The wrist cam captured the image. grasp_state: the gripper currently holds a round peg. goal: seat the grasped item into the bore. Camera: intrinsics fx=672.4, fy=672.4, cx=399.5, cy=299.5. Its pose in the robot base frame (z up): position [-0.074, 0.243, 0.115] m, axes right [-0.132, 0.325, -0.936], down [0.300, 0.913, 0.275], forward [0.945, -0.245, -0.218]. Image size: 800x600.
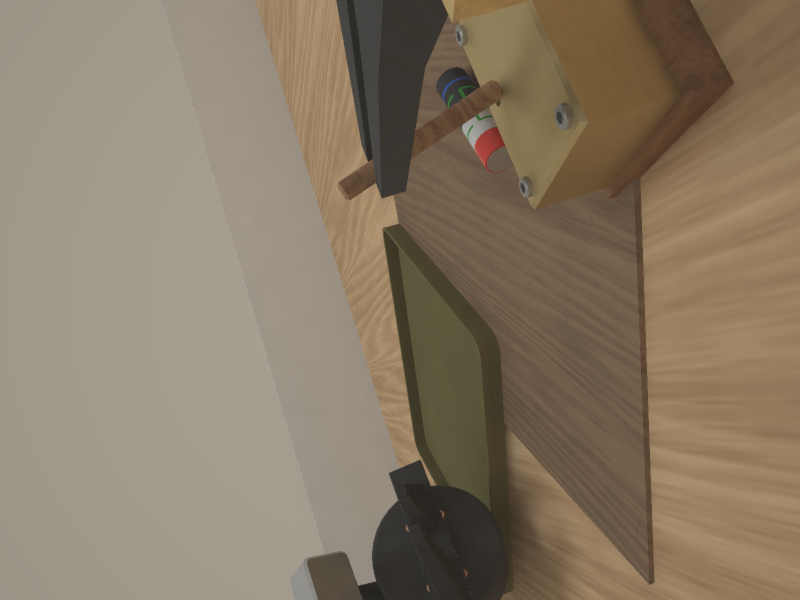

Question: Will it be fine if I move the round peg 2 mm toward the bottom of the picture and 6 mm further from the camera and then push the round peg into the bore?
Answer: No. Tilt the round peg's back end 17 degrees toward the top of the picture, pivoting on its tip. Then make that move, and guide it straight in.
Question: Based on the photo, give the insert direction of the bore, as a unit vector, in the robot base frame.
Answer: [-0.08, 0.00, -1.00]
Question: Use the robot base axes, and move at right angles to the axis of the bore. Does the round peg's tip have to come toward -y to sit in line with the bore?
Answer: yes
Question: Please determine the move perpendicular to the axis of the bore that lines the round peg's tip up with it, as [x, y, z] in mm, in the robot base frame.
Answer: [5.9, -1.2, -0.5]
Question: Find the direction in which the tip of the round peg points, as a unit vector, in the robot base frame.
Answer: [-0.24, -0.25, -0.94]
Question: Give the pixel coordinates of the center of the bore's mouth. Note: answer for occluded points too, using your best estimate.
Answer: [495, 95]
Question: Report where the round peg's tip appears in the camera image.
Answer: [498, 87]
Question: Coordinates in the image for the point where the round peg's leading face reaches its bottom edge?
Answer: [502, 94]
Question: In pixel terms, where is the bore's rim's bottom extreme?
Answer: [498, 106]
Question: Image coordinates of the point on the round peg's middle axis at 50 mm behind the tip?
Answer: [353, 185]
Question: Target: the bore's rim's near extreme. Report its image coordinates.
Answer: [499, 94]
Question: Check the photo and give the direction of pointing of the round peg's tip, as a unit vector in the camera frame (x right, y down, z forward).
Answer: [0.83, -0.56, 0.04]
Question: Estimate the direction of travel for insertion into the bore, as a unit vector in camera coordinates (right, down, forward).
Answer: [0.94, -0.30, 0.14]
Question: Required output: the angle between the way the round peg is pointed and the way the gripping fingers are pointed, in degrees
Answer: 98 degrees
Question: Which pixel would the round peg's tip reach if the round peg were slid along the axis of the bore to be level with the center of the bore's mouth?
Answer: [501, 87]
